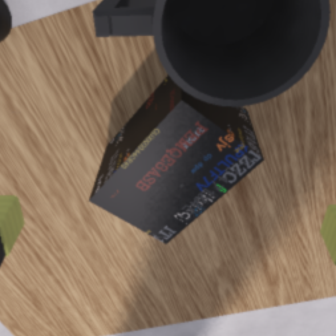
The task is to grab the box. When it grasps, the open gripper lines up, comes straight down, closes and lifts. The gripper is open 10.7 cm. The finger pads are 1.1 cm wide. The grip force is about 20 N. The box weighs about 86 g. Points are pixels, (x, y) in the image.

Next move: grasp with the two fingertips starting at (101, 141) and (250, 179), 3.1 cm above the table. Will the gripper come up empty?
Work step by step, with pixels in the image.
Way in: clear.
The fingers overlap it by 2.9 cm from their tips.
Width at the pads: 6.9 cm
Once gripped, the pads press on it about 20° from head-on.
Weight: about 86 g
Center of mass: (173, 152), 0.6 cm horizontally from the middle of where it's gripped
The pads can hold that.
Answer: No.
